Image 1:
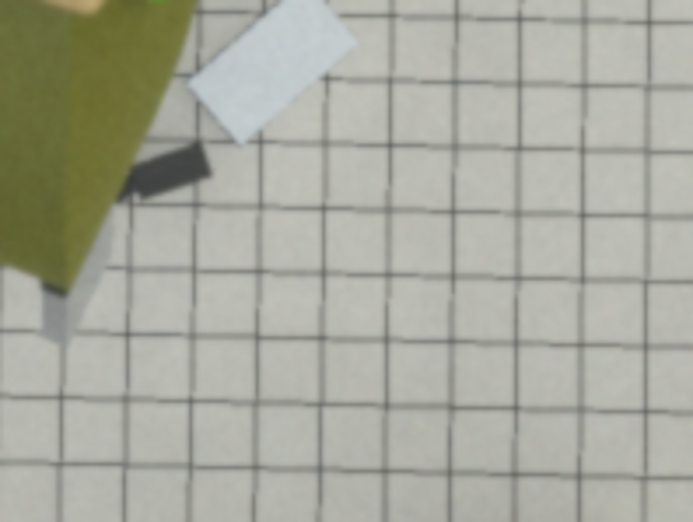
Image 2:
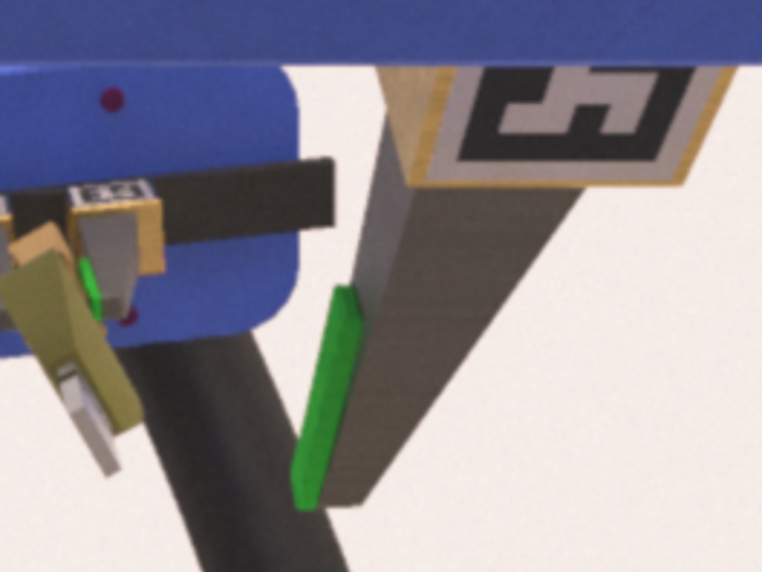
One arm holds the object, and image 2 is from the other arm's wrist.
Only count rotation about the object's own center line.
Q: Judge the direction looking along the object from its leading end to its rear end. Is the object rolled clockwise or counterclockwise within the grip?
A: counterclockwise
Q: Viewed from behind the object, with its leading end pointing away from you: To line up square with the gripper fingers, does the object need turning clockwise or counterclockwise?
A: counterclockwise
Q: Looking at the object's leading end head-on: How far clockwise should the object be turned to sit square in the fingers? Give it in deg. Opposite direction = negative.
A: 24
